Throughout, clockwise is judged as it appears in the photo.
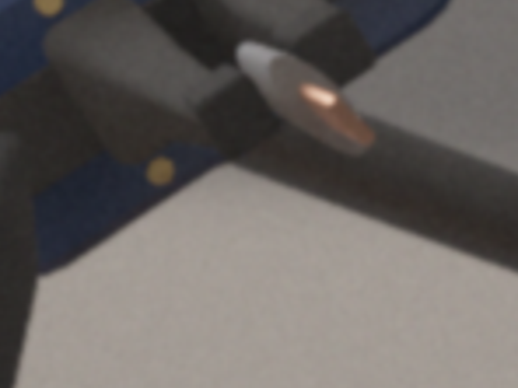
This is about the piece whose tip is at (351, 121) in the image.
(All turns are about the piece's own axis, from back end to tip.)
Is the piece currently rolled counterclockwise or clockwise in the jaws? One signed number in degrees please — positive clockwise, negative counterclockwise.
-13
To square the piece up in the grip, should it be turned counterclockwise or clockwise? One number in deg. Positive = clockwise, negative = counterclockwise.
+13
